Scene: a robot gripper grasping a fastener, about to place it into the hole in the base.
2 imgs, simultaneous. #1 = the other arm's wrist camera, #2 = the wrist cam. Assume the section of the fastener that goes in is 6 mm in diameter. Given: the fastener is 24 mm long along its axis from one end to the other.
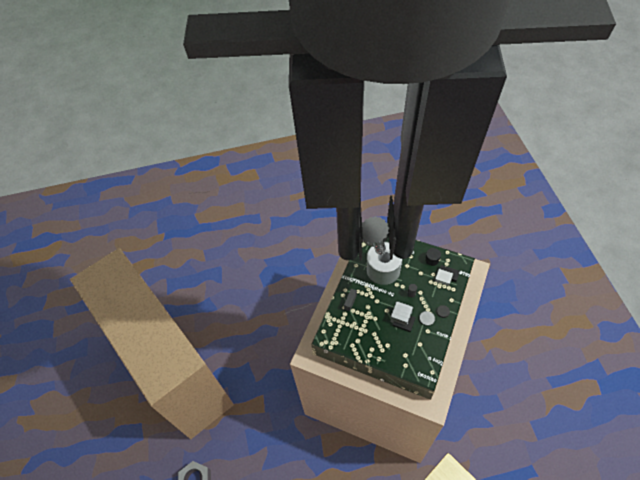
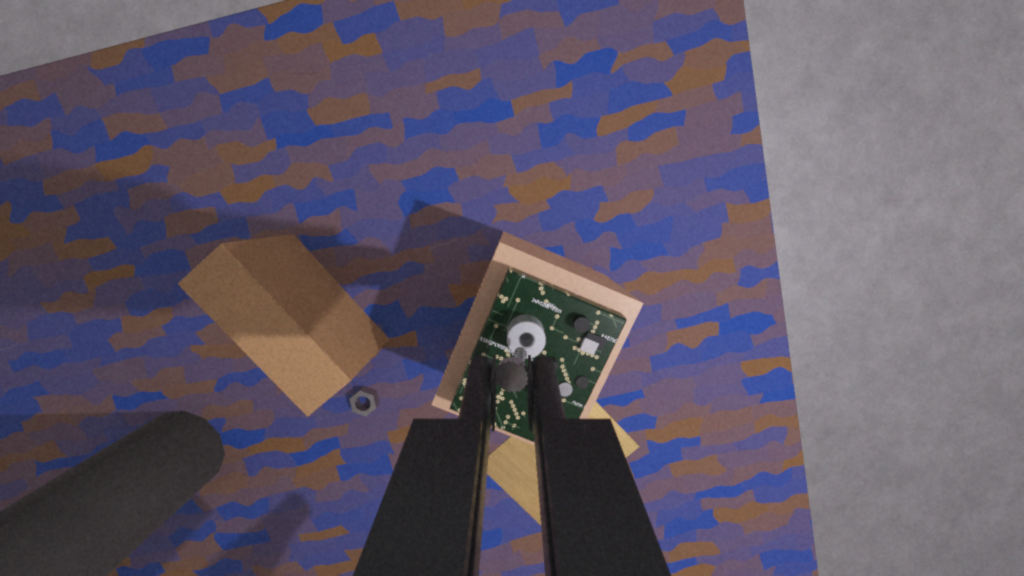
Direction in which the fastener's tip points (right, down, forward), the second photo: [0.19, -0.29, 0.94]
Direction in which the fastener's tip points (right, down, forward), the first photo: [0.24, 0.42, 0.87]
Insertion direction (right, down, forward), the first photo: [0.05, 0.54, 0.84]
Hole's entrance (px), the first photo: x=384, y=256
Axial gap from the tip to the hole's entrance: 10.8 mm
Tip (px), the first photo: x=380, y=249
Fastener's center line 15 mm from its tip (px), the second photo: x=515, y=367
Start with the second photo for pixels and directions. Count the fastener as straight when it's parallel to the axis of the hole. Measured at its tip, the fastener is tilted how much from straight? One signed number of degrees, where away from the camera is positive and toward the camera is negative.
-6.1°
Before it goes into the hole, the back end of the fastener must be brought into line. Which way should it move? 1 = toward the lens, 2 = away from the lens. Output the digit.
1
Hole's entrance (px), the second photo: x=526, y=340
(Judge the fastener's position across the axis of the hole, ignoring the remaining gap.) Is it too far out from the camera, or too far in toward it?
Too far out from the camera, 2.1 mm.
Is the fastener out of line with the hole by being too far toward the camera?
No
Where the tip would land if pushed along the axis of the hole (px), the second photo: x=520, y=345
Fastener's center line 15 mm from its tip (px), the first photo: x=376, y=237
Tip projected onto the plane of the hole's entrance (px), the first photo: x=379, y=260
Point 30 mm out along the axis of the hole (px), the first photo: x=387, y=224
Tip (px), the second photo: x=521, y=352
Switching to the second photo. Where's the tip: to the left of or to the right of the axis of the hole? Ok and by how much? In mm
3.0 mm left
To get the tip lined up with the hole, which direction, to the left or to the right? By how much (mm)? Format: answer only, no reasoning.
3.0 mm right
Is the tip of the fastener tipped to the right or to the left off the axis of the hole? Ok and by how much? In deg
11.7° right
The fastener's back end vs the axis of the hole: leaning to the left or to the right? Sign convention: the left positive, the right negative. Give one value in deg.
11.7
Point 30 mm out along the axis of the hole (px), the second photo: x=528, y=361
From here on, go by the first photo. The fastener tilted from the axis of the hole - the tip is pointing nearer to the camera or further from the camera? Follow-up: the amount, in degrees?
8.7° further
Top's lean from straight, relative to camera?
8.7° toward the camera.
